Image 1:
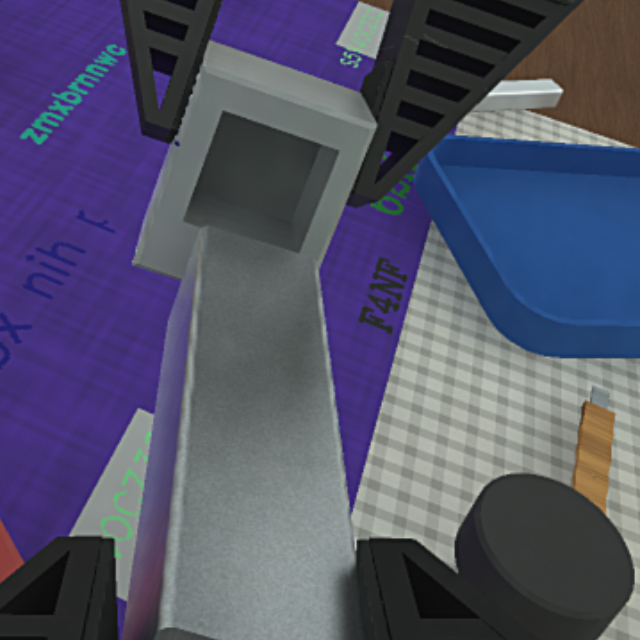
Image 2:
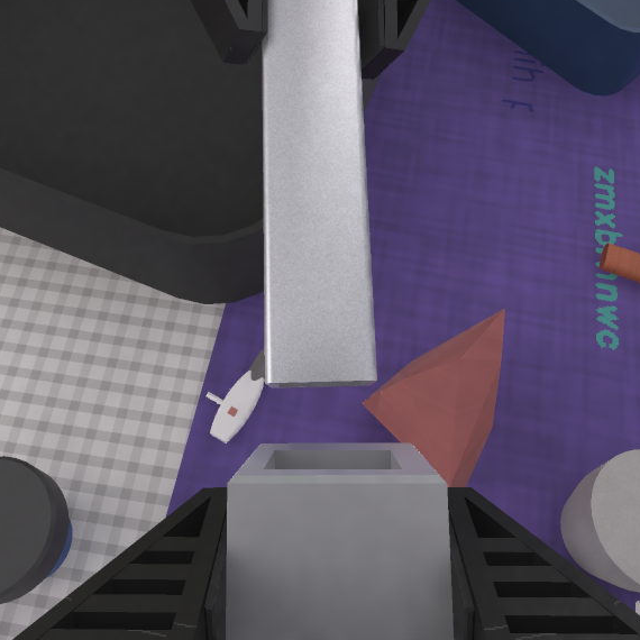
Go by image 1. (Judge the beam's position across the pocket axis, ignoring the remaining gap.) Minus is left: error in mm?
-3.7 mm

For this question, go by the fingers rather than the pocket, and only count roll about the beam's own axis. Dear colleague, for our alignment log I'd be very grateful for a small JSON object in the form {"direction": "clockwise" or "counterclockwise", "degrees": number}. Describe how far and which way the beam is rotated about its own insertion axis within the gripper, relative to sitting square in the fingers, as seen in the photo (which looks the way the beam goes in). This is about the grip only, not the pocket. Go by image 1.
{"direction": "clockwise", "degrees": 18.5}

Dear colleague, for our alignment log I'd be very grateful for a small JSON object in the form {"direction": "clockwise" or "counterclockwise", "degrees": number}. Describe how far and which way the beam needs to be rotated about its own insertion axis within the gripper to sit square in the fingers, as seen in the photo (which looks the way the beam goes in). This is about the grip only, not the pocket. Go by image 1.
{"direction": "counterclockwise", "degrees": 18.5}

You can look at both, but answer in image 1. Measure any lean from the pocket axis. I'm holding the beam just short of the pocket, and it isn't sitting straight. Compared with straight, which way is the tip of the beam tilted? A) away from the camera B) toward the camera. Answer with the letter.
B

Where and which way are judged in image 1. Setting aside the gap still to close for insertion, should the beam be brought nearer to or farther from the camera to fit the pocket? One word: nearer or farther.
nearer

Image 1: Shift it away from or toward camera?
Toward

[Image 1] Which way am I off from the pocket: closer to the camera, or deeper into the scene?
Deeper into the scene.
